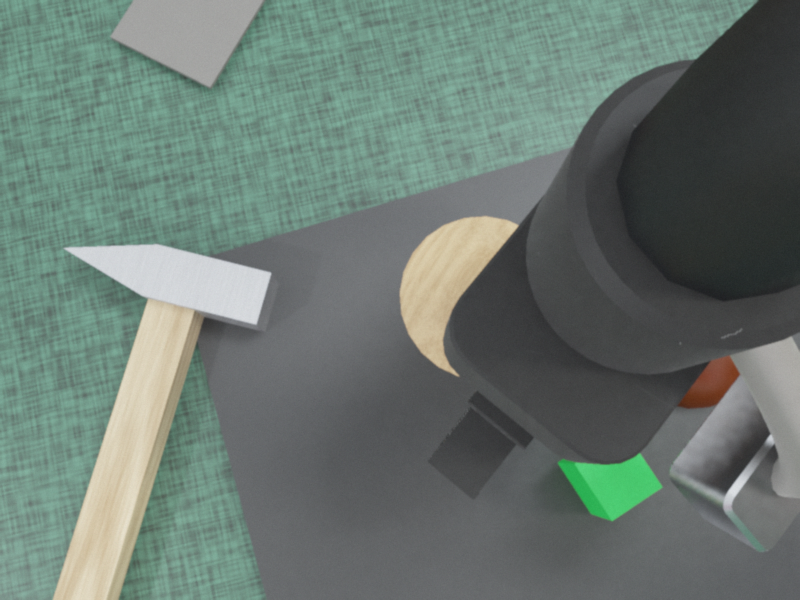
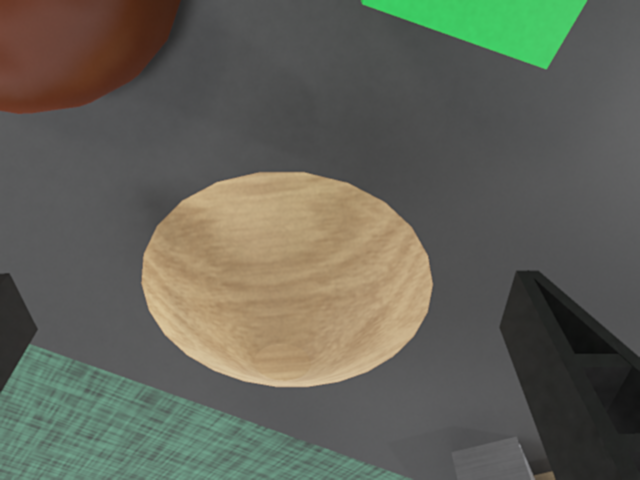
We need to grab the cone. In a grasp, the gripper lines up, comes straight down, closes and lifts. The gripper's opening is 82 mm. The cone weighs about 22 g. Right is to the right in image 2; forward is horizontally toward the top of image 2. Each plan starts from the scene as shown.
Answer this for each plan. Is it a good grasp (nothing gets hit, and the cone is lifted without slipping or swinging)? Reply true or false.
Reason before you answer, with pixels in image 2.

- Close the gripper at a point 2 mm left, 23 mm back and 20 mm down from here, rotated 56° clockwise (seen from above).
Open fingertips: (140, 181) and (364, 400)
Their height above the table: 13 mm
Way in: clear.
The fingers overlap it by 8 mm from their tips.
They meet a corner or a slope.
That's too steep for friction to hold.
Answer: false

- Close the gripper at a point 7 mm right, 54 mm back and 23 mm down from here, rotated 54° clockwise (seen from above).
Open fingertips: (203, 299) and (389, 454)
Their height above the table: 11 mm
Way in: a finger hits the cone at (222, 291).
Answer: false
